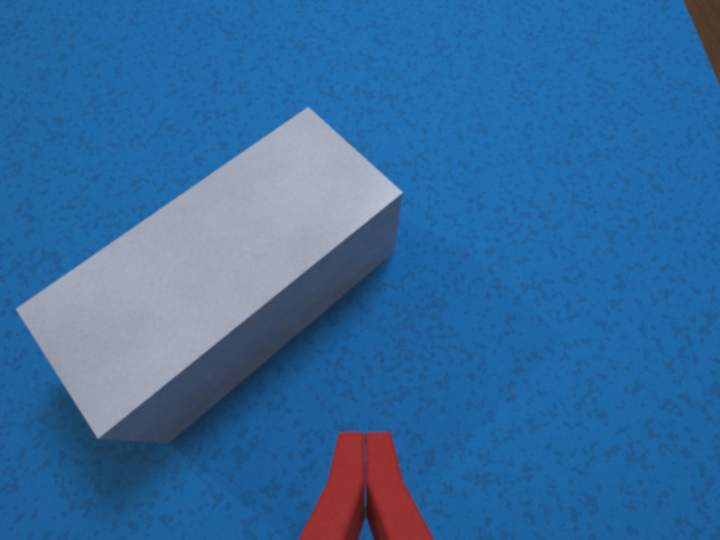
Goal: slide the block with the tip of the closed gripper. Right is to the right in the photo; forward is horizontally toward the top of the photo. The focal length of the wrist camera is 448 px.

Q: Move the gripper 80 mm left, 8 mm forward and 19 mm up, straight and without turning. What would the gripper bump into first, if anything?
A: Nothing

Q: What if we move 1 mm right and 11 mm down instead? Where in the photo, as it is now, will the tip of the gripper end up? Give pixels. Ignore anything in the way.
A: (367, 452)

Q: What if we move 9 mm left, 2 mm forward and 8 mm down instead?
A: (334, 444)

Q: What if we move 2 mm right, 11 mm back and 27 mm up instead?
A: (374, 508)

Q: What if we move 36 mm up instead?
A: (364, 451)

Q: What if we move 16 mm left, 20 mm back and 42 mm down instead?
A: (319, 514)

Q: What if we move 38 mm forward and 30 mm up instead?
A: (364, 286)

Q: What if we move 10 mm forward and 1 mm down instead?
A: (364, 413)
